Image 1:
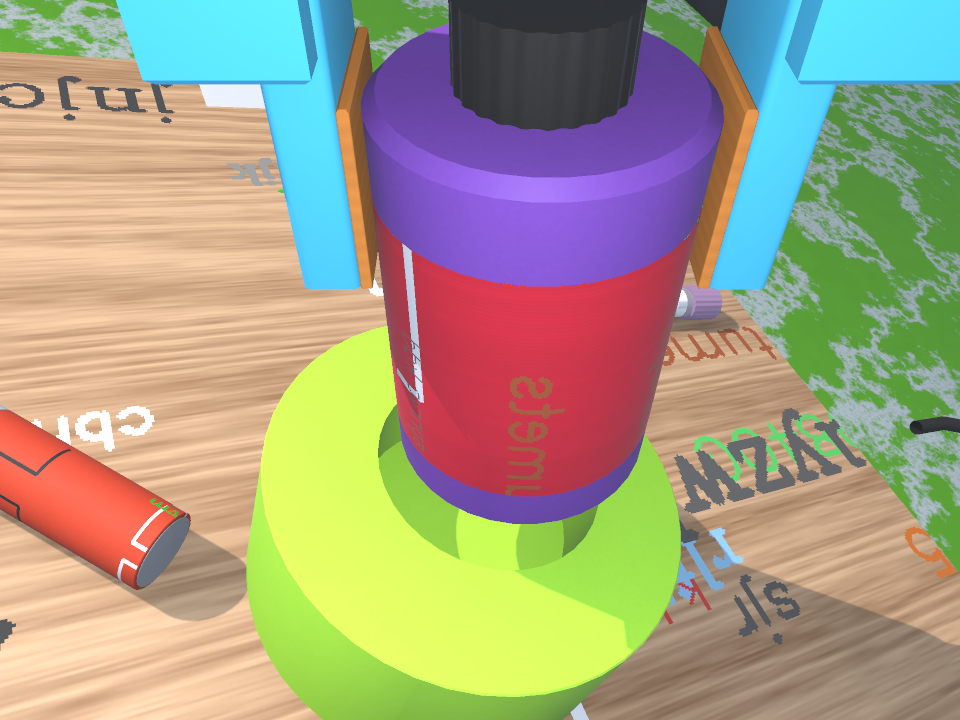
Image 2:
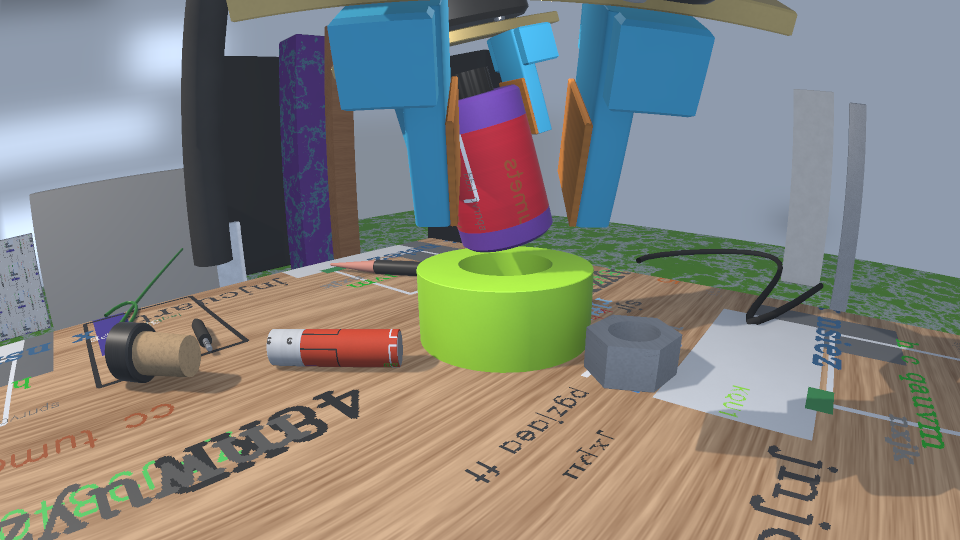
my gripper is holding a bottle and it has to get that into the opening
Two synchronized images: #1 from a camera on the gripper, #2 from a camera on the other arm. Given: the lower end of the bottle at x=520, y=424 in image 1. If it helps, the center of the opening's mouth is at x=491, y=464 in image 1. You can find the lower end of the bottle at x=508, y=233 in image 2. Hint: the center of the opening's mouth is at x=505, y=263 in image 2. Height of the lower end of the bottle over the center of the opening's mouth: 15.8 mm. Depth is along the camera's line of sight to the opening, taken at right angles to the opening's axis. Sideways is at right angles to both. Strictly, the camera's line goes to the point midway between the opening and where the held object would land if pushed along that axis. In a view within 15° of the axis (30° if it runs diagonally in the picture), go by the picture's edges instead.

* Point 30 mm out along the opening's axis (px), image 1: x=538, y=375
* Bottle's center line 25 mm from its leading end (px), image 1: x=525, y=338
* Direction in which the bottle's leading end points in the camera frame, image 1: [0.00, 0.68, 0.73]
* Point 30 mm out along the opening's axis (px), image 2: x=505, y=206
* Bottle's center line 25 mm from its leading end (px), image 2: x=495, y=189
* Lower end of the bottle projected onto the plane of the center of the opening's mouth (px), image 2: x=508, y=263
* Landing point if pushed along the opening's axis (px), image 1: x=497, y=468
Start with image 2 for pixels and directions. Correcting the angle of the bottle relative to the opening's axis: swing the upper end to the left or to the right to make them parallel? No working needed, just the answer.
Right
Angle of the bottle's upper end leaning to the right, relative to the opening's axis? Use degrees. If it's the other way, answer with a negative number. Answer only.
-14
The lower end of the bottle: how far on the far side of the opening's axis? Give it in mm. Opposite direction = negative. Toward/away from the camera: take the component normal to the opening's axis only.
-0.1
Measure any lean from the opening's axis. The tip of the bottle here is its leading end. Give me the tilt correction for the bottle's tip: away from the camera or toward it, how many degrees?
Toward the camera, 9°
